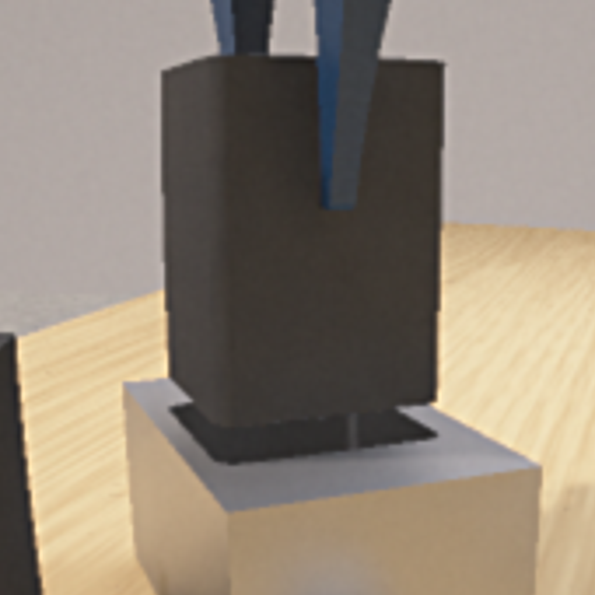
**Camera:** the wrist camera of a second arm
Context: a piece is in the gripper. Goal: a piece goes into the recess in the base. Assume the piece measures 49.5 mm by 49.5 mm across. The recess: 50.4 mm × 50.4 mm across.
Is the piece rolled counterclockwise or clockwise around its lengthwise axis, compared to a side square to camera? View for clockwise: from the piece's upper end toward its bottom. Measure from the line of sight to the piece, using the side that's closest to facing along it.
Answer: counterclockwise
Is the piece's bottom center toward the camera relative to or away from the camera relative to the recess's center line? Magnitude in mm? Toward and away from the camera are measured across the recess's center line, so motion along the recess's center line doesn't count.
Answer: Can't tell exactly from this view: probably between 4 mm toward and 9 mm away. I'd look again from closer, or from another side.
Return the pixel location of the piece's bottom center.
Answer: (296, 387)
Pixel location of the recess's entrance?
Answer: (296, 420)
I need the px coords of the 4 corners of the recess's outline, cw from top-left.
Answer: (164, 405), (355, 384), (446, 437), (219, 467)
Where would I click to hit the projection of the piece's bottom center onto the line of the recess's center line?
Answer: (296, 387)
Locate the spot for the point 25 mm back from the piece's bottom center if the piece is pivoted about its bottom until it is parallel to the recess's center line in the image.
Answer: (295, 277)
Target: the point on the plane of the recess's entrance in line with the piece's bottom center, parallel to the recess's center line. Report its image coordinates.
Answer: (296, 420)
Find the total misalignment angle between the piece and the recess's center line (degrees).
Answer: 0°
